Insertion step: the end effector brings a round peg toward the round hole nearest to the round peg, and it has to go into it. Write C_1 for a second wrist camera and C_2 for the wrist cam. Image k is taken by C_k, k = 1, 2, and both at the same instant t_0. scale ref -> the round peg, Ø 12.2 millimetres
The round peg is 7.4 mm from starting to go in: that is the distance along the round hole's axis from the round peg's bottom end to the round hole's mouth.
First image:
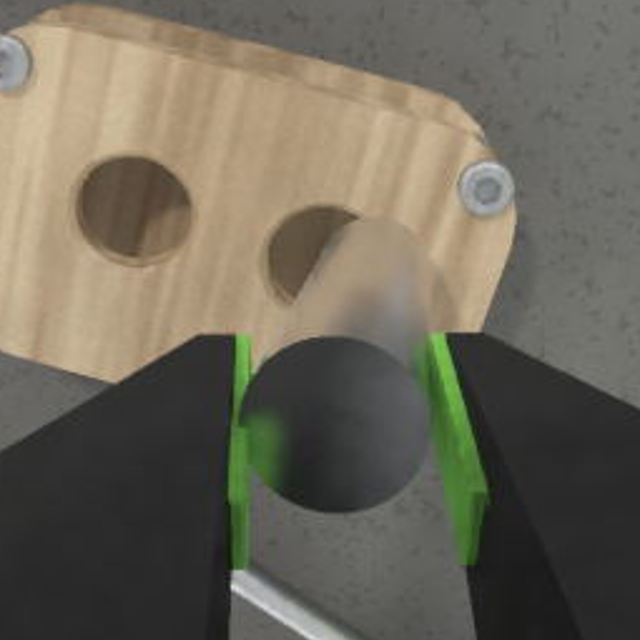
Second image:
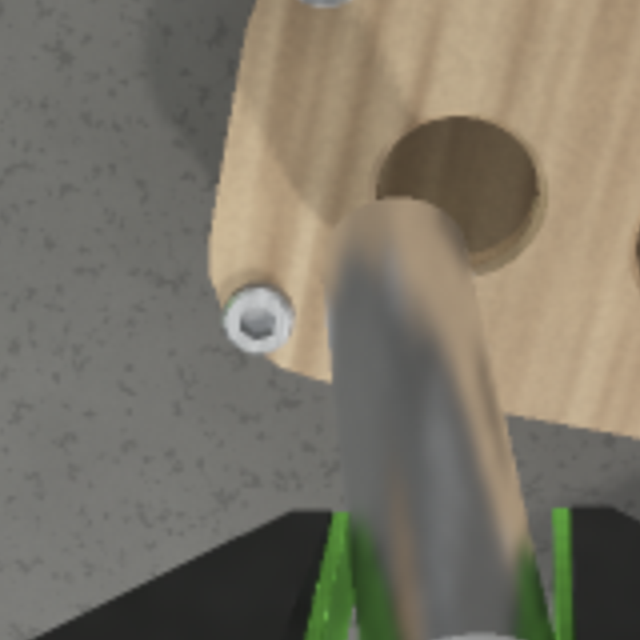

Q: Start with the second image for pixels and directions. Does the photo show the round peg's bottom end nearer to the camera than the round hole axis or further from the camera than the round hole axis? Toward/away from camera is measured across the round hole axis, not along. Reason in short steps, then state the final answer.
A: The second image: leading end at (394, 260), round hole at (457, 196)
The first image: leading end at (374, 271), round hole at (325, 265)
Let g be the gap along the axis, d the offset away from the second image's camera, and s the offset to the right in the second image
s ≈ -5.3 mm
In the second image it looks 5.1 mm out along the axis: 0.35 g + 0.94 d + 0.05 s = 5.1
In the first image it looks 0.5 mm out along the axis: 0.4 g - 0.92 d - 0.04 s = 0.5
Solving: g = 7.5 mm, d = 2.9 mm
So: further
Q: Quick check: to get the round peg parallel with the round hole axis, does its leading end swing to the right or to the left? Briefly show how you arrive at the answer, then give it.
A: Leading end at (394, 260)
30 mm back along its center line: (433, 505)
If it were straight, that would be at (385, 436)
The difference has a component of 47.3 px to the right
At about 14.84 px/mm, that's 47.3 / 14.84 = 3.2 mm
Its back end leans asin(3.2 / 30) = 6° that way, so its leading end points to the left
So: right
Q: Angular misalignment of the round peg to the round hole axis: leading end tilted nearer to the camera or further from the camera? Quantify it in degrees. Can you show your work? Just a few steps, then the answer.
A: If it were straight, the round peg would be seen about 23° from end-on
It's seen about 34° from end-on
Its back end leans 34 - 23 = 11° further from the camera, so its leading end points nearer to the camera
So: nearer, 11 deg
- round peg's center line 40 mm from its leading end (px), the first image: (344, 389)
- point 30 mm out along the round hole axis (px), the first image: (321, 397)
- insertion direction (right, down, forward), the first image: [0.06, -0.32, 0.95]
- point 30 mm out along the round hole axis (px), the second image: (464, 347)
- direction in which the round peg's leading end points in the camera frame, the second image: [-0.17, -0.71, 0.69]
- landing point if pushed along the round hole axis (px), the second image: (396, 227)
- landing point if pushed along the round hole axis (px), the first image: (372, 245)
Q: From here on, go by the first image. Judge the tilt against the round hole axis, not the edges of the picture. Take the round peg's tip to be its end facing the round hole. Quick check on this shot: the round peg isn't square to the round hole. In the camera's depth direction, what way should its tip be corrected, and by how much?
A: Toward the camera, 12°
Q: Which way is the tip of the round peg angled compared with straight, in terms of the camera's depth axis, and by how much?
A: Away from the camera, 12°
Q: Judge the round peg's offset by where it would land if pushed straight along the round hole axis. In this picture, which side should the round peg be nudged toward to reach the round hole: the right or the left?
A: It should be nudged toward the left.
